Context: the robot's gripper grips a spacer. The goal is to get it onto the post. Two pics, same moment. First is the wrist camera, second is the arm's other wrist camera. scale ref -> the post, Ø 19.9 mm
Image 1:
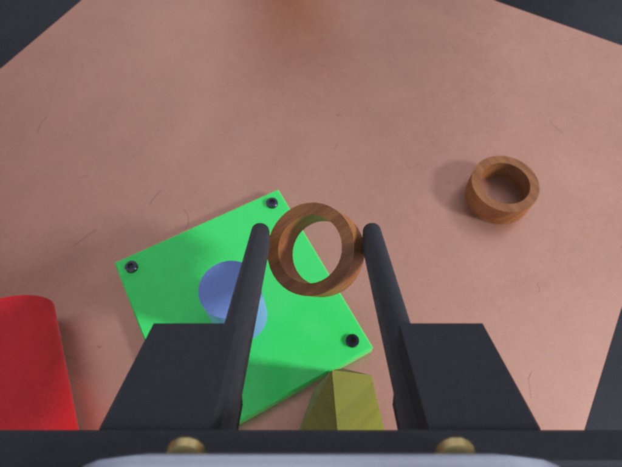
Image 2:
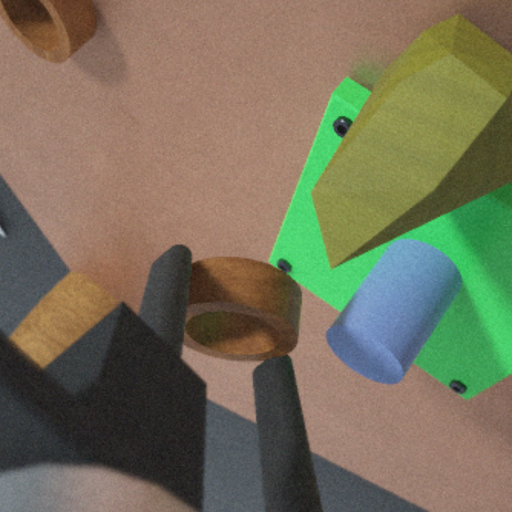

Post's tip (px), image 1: [229, 288]
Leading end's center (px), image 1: [322, 252]
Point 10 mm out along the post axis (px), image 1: [224, 276]
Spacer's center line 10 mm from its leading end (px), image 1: [310, 249]
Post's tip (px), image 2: [363, 355]
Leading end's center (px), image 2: [239, 290]
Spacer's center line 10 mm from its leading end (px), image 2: [233, 330]
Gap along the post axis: 7 mm
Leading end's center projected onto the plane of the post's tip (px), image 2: [258, 266]
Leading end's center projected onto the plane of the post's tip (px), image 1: [321, 262]
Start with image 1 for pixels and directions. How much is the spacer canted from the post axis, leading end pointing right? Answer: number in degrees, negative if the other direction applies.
25
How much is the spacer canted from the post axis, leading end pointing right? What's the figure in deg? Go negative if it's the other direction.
25
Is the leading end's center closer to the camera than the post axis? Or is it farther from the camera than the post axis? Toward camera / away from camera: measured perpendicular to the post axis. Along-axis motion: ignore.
Farther
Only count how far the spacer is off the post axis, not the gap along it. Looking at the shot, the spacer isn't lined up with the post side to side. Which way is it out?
Right
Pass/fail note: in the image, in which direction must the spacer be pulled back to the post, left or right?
Left
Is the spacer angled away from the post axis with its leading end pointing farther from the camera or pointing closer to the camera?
Farther
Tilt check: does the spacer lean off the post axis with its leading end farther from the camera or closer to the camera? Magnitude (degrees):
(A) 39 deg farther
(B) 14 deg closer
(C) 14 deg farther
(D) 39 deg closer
C
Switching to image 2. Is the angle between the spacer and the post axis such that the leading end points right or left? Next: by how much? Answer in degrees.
27 deg left
